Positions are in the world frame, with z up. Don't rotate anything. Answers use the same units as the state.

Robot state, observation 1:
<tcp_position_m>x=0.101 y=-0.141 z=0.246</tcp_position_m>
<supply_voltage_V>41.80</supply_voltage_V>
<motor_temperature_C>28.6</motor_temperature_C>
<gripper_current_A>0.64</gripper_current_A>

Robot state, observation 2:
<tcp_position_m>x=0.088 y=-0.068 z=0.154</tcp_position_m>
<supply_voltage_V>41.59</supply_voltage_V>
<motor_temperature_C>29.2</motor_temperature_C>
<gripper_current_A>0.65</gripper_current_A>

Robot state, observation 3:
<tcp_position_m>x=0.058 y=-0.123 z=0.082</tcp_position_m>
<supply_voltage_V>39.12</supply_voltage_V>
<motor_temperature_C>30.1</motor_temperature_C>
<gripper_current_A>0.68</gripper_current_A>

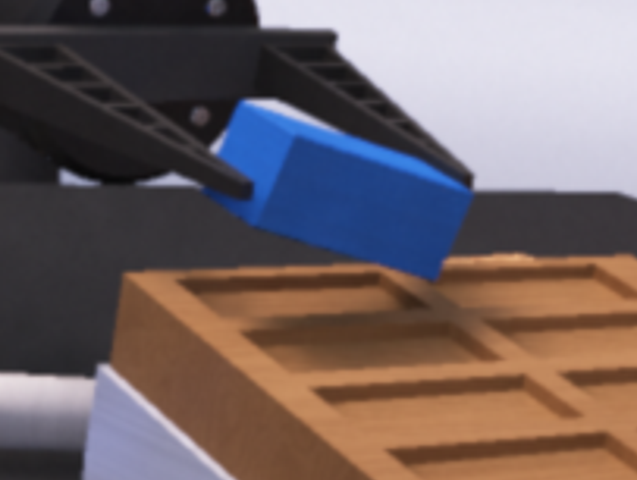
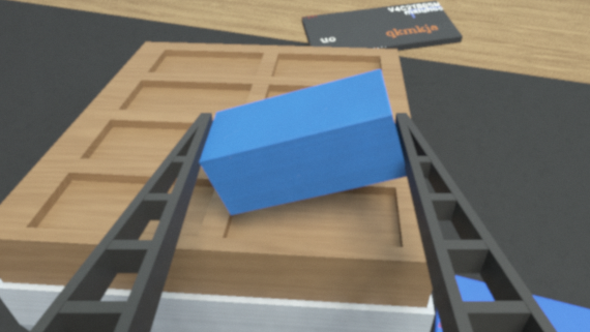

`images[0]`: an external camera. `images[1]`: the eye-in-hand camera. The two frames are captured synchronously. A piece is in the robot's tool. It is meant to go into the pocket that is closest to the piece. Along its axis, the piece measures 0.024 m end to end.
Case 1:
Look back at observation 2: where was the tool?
x=0.088 y=-0.068 z=0.154
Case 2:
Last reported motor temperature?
30.1 C
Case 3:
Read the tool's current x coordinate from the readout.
0.058
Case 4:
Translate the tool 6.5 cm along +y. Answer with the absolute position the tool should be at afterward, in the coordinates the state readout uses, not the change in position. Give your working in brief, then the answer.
Now at x=0.058 y=-0.123 z=0.082
Move by x=0.000 y=0.065 z=0.000
x: 0.058 + 0.000 = 0.058
y: -0.123 + 0.065 = -0.058
z: 0.082 + 0.000 = 0.082
Final answer: x=0.058 y=-0.058 z=0.082
